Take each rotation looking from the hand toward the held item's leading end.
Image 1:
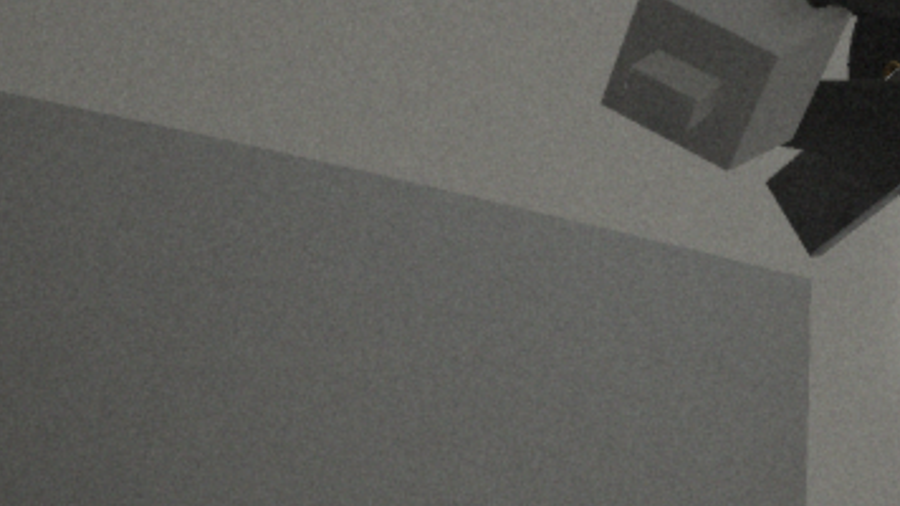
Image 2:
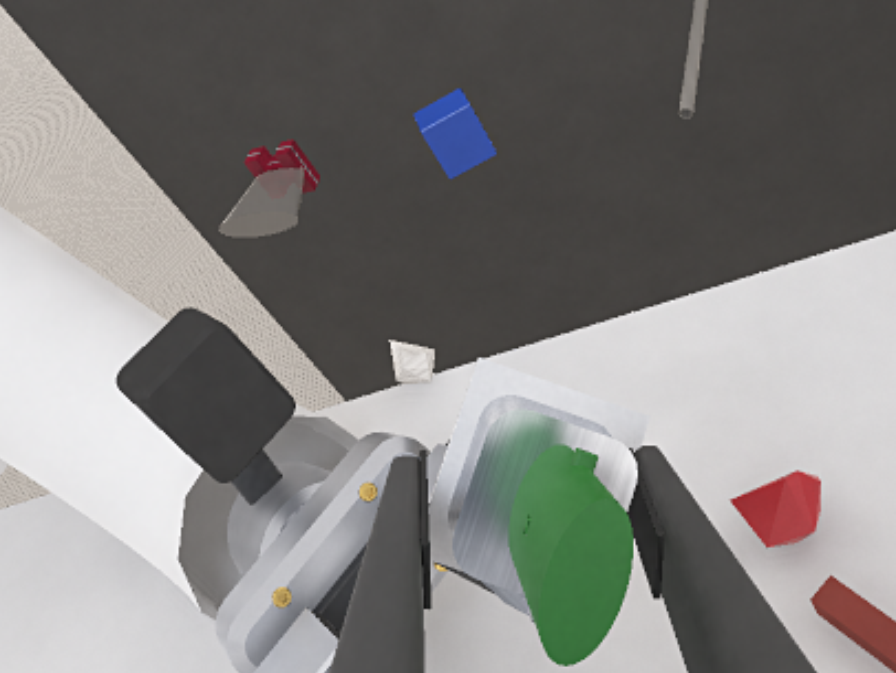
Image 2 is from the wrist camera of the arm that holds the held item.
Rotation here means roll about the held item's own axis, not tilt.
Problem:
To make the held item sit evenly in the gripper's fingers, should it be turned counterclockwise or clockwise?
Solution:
Counterclockwise

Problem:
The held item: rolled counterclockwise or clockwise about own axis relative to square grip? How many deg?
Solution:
21° clockwise

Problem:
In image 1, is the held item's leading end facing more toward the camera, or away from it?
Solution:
Toward
